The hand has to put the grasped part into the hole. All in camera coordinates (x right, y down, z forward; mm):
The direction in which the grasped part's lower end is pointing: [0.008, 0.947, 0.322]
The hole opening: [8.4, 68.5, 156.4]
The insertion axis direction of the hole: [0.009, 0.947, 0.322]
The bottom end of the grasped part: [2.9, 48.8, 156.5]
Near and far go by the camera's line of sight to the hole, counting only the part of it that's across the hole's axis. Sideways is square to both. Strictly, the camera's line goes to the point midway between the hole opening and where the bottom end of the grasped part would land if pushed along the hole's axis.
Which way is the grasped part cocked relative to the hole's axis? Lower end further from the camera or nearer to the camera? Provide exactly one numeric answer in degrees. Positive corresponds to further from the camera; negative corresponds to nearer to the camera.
0
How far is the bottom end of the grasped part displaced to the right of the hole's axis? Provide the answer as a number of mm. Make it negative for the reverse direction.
-5
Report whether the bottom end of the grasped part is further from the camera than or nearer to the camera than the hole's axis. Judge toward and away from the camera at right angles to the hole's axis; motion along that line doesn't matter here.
further
